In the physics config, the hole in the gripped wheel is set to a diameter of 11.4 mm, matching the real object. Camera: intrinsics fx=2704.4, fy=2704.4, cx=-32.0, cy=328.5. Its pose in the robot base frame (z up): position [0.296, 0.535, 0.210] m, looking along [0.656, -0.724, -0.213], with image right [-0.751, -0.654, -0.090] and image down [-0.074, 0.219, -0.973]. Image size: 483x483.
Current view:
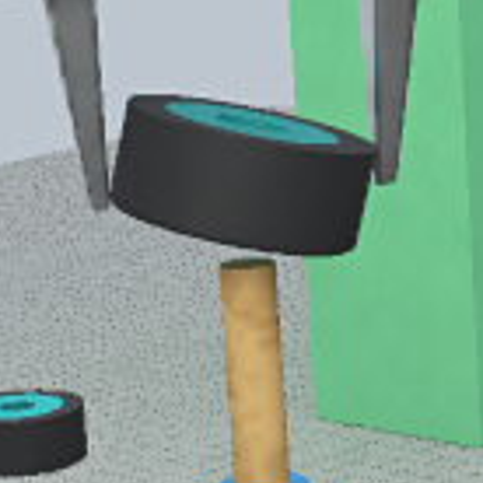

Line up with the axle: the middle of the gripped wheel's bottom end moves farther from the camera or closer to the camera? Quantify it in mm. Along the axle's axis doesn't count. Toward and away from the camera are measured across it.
Unclear from this view: somewhere between 12.0 mm closer and 0.0 mm. A closer look or another angle would help.
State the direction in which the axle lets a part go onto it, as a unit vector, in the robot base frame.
[0.00, 0.00, -1.00]
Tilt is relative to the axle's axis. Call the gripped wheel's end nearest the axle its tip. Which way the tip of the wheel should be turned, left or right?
It should be turned to the right.
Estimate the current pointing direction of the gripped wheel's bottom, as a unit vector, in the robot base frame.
[0.21, 0.17, -0.96]
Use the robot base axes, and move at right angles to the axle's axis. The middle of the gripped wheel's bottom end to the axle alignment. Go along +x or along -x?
-x
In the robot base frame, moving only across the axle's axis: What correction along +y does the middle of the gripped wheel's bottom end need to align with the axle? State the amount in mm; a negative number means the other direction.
0.8
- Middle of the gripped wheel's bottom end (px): (230, 224)
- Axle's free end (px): (247, 263)
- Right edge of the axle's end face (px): (275, 261)
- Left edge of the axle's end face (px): (218, 265)
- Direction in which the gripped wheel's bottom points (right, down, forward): [-0.18, 0.96, 0.23]
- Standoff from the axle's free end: 5.9 mm
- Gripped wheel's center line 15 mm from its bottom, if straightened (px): (224, 130)
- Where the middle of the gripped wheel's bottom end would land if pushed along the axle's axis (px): (233, 261)
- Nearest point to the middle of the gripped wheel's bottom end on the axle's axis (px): (244, 226)
